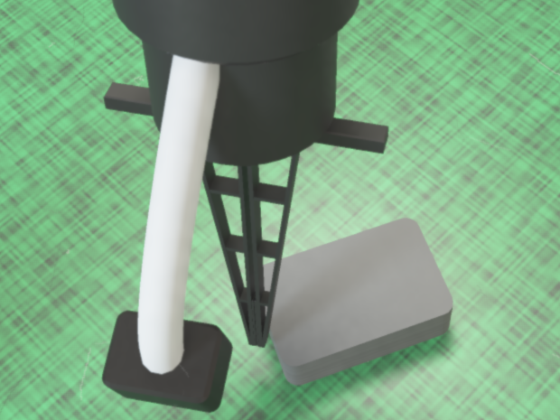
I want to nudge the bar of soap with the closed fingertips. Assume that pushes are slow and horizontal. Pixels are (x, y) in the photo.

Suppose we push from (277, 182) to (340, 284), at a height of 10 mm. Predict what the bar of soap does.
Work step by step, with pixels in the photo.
In the photo, it goes mostly down.
The center of mass is at (352, 300).
The push's line passes through the center of mass.
Pushing down, through the center of mass, slides it with almost no turn.
Answer: It slides along with almost no turn.
